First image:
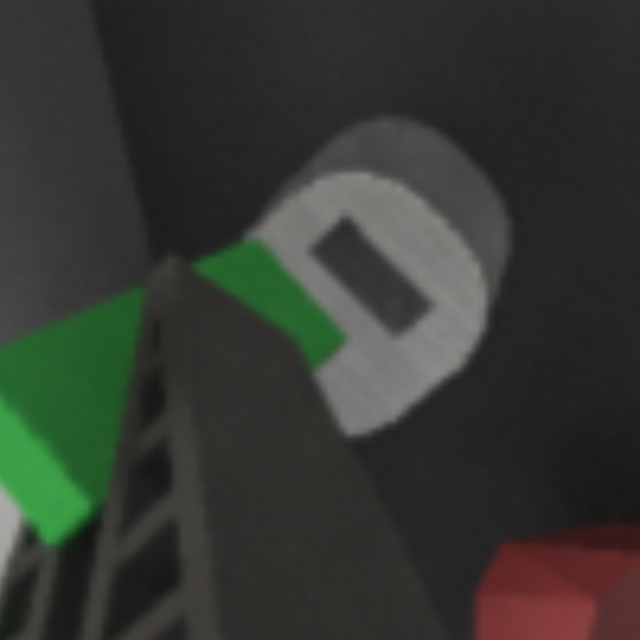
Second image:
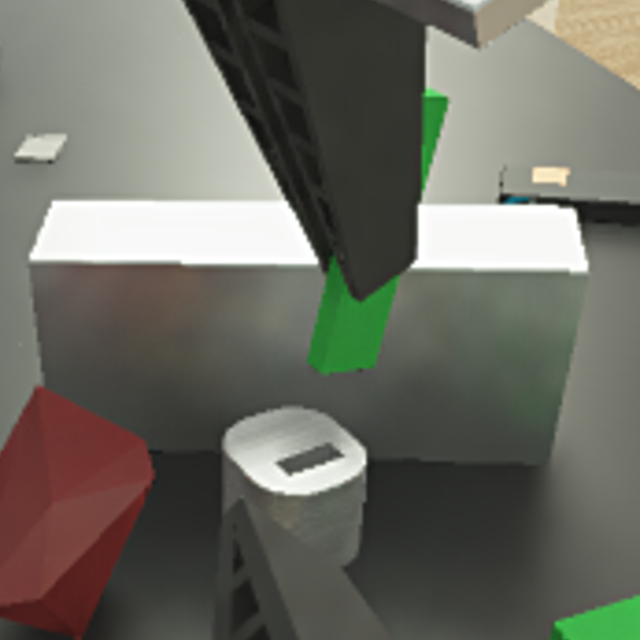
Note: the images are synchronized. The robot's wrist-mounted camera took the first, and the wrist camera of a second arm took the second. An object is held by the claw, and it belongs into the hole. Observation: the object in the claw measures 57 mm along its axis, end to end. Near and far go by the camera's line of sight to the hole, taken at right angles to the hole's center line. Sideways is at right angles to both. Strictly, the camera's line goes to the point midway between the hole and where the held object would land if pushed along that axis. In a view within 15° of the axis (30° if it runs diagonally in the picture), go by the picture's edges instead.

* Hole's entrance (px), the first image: (371, 278)
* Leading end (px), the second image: (340, 365)
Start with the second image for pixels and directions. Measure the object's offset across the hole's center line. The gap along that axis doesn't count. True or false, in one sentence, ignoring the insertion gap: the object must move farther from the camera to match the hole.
False, it must not move farther from the camera.
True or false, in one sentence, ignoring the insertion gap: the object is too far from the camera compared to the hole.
True, it is too far from the camera.
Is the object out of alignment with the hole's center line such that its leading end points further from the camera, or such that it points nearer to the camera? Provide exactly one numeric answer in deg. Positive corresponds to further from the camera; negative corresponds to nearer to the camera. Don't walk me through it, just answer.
-6
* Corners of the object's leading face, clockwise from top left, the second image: (308, 363), (358, 357), (371, 368), (321, 374)
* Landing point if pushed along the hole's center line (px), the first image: (330, 237)
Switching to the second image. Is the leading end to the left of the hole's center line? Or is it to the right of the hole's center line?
Right
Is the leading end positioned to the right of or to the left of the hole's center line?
Right
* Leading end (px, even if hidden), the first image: (287, 304)
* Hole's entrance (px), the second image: (309, 459)
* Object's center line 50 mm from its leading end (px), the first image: (54, 432)
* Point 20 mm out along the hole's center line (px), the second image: (313, 382)
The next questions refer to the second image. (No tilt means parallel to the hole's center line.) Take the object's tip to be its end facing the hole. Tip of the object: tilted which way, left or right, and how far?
10° to the left
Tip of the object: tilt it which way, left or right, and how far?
10° to the right
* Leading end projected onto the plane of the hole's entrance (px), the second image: (334, 450)
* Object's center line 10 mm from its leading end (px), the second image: (351, 322)
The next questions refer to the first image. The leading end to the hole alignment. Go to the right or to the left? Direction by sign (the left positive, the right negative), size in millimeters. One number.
-7
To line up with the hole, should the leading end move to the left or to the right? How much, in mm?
Right, 7 mm
